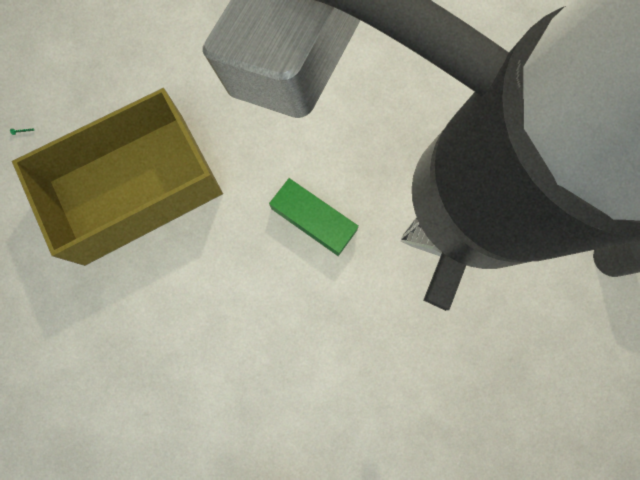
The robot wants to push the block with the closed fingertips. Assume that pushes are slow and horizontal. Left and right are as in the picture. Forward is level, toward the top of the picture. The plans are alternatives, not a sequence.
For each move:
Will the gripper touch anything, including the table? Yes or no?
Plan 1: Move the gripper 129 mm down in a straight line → Yes
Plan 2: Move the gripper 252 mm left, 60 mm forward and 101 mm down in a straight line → Yes
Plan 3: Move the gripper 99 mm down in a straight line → No
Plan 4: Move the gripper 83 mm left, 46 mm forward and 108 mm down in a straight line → Yes
